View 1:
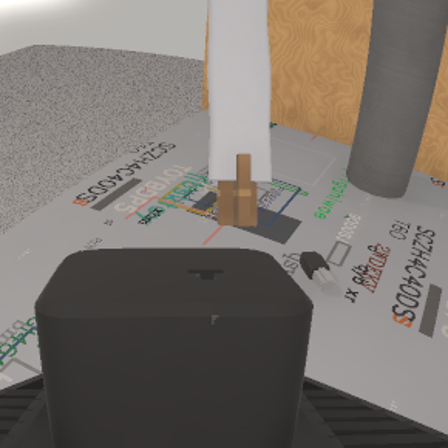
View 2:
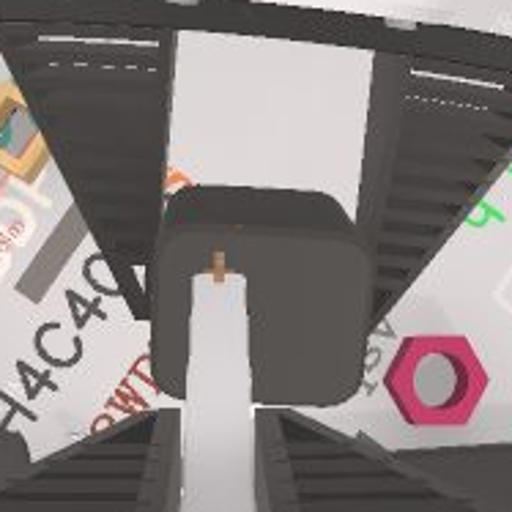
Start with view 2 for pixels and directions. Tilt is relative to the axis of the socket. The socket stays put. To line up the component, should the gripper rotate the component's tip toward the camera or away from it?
Rotate the tip 9° away from the camera.
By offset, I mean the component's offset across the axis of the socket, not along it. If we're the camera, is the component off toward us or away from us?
toward us
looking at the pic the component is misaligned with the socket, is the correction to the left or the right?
to the right
